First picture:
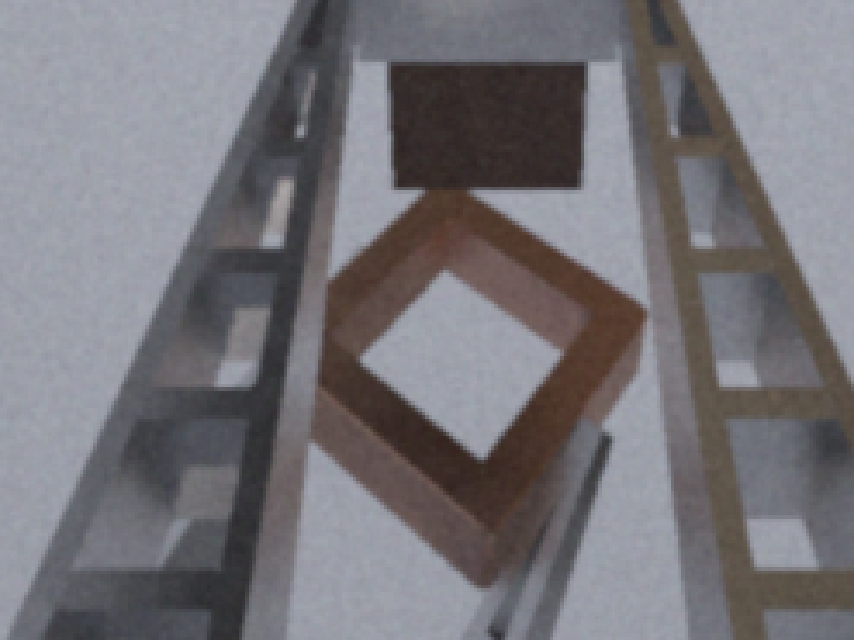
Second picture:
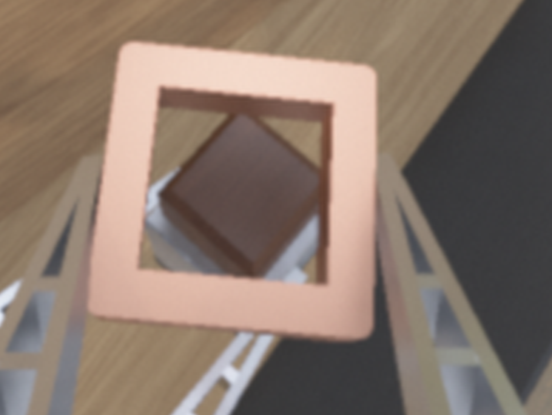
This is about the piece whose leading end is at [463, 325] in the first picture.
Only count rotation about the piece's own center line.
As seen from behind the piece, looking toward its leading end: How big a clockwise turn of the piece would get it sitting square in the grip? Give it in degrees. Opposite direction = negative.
-5

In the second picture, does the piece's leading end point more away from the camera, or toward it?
Away

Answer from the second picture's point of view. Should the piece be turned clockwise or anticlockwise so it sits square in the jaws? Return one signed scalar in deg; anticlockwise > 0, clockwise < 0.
5

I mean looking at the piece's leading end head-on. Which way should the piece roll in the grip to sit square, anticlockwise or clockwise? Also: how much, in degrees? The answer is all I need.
Clockwise, 5°

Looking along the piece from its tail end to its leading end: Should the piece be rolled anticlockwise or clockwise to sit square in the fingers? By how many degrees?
Anticlockwise, 5°
